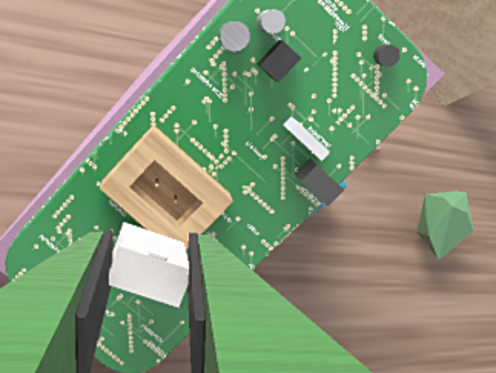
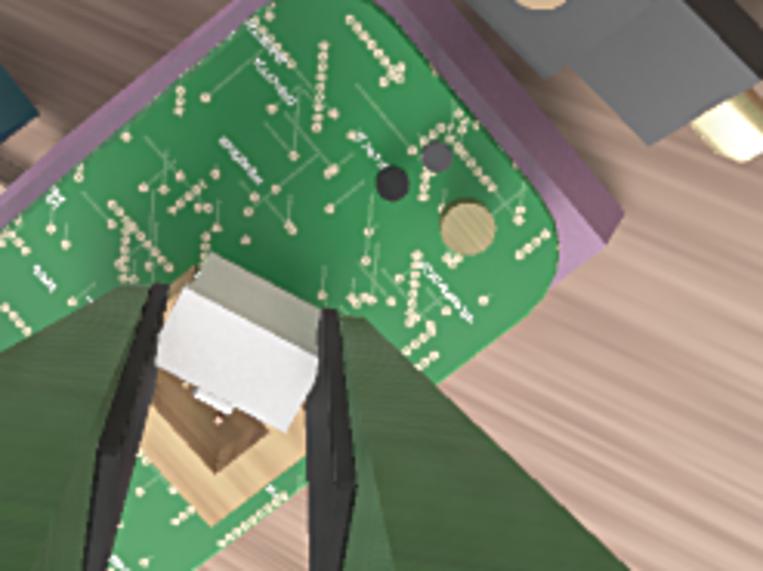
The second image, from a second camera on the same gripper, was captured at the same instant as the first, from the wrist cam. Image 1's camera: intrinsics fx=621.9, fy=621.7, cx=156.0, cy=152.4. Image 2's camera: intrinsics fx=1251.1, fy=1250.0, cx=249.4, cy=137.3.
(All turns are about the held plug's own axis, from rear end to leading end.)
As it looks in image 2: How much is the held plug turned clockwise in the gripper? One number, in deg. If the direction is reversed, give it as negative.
19
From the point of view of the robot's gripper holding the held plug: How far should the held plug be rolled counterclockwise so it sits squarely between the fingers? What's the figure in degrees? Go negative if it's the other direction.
19
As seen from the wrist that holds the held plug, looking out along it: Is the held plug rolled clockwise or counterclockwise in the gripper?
Clockwise
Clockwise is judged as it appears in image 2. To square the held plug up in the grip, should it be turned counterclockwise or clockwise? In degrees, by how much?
19° counterclockwise
